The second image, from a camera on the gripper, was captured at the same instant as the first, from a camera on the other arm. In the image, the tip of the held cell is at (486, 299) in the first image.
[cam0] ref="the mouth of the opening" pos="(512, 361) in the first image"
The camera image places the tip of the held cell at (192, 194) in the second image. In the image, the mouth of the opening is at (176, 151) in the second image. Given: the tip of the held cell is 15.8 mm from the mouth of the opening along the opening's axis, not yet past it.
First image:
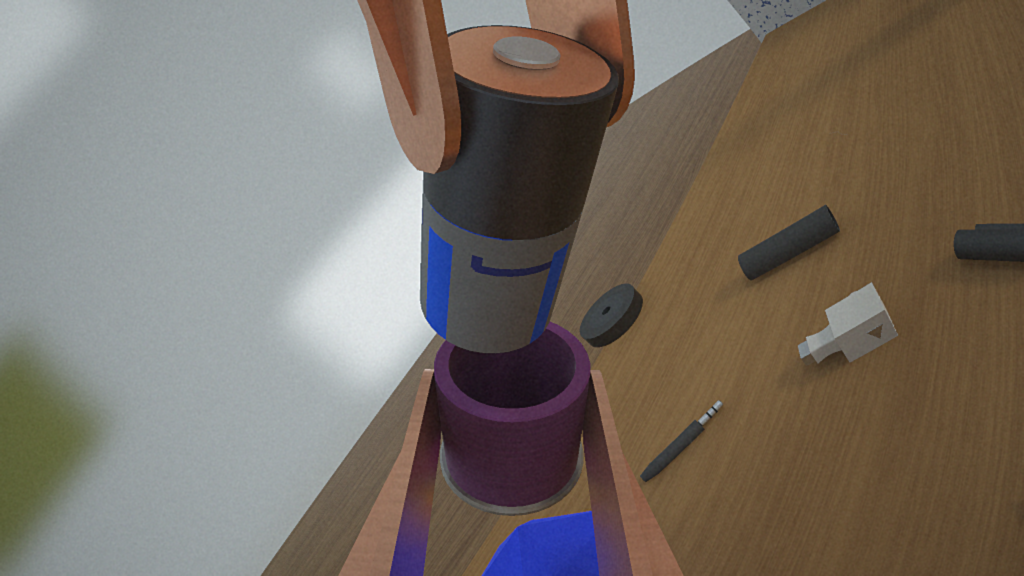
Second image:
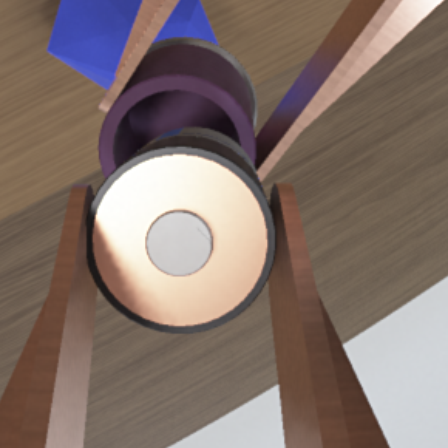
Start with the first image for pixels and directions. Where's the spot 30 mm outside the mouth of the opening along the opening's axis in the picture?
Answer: (512, 237)
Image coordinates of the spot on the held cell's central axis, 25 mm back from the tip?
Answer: (502, 198)
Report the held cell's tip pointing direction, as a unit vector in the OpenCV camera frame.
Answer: [-0.14, 0.67, 0.73]
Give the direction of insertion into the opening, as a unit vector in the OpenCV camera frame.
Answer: [0.00, 0.82, 0.57]
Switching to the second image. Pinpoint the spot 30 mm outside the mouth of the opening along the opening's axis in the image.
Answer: (167, 207)
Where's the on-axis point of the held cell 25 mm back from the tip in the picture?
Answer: (187, 213)
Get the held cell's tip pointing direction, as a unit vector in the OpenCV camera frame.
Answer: [0.06, 0.00, 1.00]
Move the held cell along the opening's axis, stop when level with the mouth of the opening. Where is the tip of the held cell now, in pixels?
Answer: (195, 166)
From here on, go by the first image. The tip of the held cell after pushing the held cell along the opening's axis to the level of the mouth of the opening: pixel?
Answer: (488, 359)
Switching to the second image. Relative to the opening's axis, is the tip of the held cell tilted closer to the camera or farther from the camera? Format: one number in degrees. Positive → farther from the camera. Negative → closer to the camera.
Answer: 14.5
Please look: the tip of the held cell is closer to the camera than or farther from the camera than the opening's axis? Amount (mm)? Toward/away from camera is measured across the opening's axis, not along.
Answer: 2.6 mm farther
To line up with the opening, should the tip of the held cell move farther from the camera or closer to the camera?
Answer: closer
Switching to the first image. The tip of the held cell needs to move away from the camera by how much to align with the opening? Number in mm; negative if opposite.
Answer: -0.7
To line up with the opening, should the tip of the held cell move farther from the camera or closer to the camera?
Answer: closer
